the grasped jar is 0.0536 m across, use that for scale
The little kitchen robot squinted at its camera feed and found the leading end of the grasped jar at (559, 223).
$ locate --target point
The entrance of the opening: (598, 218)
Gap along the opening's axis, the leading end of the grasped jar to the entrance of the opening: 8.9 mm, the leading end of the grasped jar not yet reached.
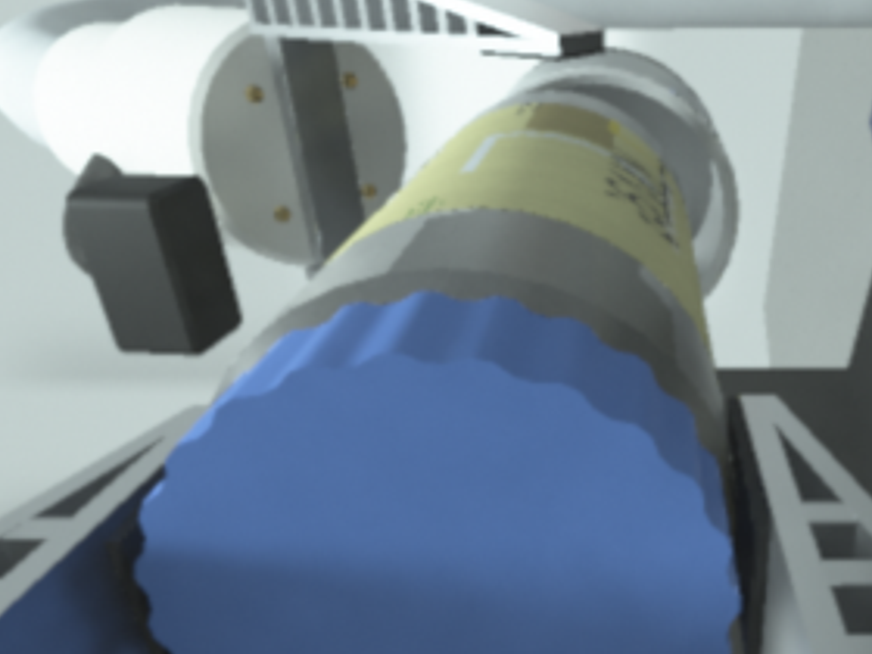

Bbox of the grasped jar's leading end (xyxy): [439, 101, 675, 330]
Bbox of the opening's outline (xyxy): [470, 86, 723, 333]
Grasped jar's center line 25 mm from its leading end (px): (547, 264)
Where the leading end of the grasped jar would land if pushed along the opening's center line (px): (562, 211)
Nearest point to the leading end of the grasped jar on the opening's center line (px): (596, 230)
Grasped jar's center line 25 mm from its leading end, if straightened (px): (548, 264)

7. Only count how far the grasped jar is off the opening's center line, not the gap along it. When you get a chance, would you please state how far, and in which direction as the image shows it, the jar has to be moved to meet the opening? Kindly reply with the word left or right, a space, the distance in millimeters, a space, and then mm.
right 7.9 mm
